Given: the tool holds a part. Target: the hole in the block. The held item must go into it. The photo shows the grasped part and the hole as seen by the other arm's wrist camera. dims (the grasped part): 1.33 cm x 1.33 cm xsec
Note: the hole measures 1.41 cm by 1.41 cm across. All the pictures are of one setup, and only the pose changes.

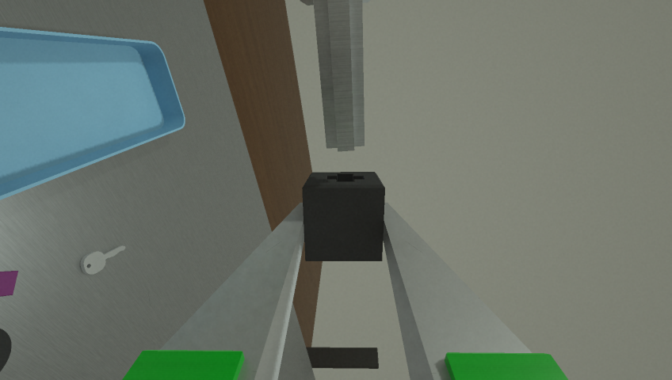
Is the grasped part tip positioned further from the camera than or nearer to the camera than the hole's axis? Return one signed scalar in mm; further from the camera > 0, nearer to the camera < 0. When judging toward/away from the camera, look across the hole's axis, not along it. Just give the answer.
-5.0
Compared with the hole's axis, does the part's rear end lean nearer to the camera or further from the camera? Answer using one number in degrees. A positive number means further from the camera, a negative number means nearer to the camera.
-13
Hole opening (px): [345, 177]

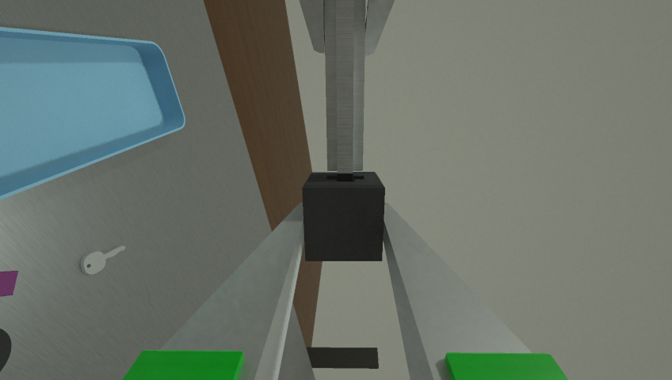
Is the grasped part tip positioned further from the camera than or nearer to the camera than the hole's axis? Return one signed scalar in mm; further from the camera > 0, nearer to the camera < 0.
0.0
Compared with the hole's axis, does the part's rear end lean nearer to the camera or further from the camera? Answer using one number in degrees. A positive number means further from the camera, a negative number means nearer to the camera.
0
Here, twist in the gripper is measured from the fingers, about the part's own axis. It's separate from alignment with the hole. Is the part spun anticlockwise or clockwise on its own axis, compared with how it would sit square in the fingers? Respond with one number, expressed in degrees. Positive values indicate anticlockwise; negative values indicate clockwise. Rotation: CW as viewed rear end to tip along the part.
0
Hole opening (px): [345, 177]

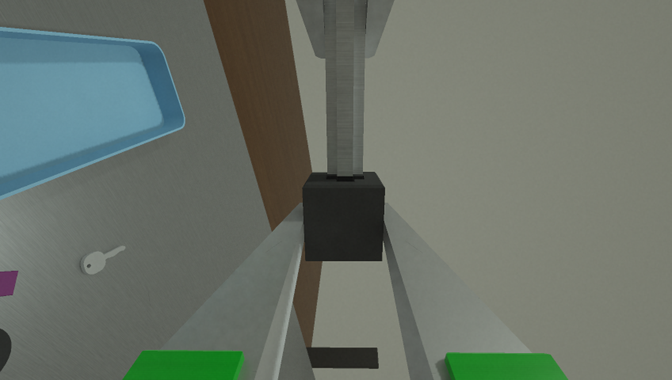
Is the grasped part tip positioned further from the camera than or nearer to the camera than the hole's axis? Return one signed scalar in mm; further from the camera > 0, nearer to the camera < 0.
0.0
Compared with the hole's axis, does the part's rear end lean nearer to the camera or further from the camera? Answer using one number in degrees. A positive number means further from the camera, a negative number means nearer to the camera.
0
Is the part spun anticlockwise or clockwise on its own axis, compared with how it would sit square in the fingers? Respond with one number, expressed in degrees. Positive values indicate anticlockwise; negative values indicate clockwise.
0
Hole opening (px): [345, 177]

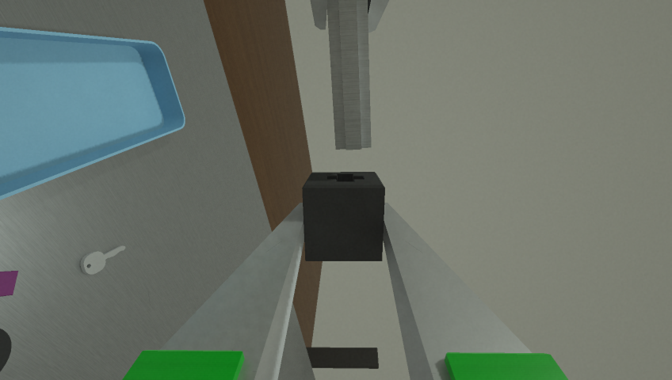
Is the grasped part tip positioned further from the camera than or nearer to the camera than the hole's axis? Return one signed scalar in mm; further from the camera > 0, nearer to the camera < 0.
1.8
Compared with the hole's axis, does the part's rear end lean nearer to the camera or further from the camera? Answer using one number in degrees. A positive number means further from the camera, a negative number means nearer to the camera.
0
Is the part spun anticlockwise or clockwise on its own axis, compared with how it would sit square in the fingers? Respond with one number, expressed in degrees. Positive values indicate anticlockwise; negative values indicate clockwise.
-9
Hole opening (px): [345, 177]

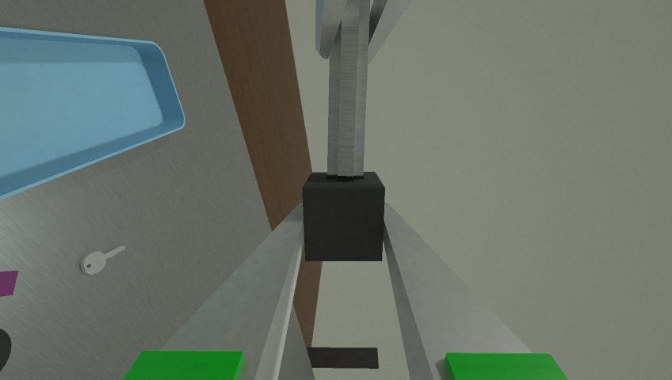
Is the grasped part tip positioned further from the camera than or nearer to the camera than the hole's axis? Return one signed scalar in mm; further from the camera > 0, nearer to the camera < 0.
-2.0
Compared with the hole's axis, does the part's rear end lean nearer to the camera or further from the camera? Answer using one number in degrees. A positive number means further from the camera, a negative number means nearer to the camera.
7
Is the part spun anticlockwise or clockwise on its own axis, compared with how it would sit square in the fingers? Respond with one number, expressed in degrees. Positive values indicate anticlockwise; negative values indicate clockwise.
-29
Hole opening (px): [345, 177]

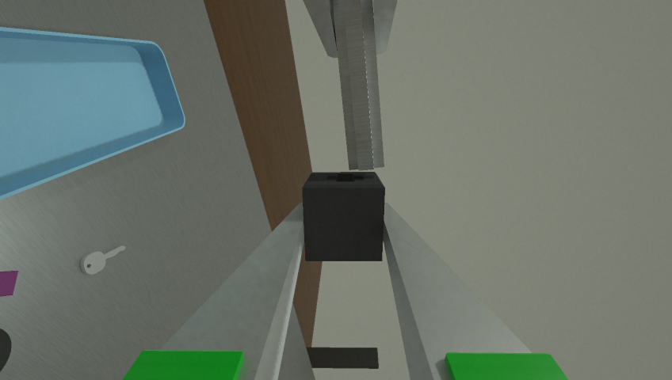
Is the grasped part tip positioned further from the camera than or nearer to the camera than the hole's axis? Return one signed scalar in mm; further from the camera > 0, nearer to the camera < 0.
1.4
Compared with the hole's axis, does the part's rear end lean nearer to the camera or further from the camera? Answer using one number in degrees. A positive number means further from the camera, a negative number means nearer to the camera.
3
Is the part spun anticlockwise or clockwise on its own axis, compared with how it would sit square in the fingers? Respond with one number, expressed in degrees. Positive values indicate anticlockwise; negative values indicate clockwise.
4
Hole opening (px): [345, 177]

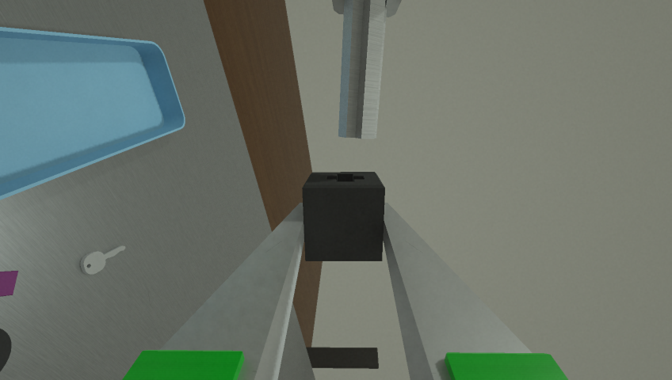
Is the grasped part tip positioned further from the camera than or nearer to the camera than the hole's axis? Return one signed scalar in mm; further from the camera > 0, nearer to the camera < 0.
0.5
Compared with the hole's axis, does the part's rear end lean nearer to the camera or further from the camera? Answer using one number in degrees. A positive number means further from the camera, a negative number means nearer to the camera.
0
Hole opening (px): [345, 177]

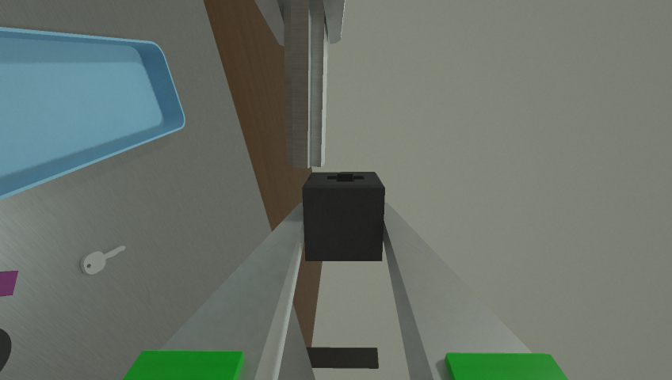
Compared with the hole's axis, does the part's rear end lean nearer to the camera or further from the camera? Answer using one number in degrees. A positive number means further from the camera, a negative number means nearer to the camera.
-3
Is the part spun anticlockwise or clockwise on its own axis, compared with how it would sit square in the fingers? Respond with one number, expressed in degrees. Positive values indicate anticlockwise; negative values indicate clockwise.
-3
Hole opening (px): [345, 177]
